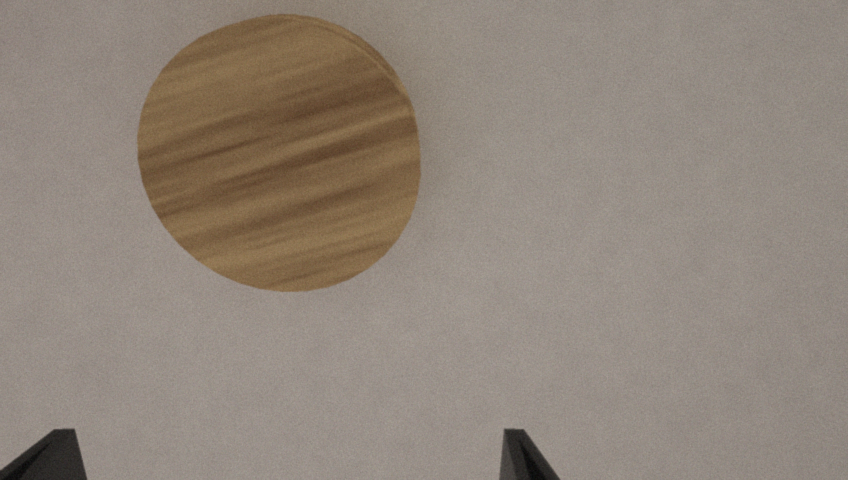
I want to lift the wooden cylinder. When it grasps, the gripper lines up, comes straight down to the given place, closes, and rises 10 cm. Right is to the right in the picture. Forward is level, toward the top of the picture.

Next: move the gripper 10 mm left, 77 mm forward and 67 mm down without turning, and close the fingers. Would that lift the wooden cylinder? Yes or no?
No
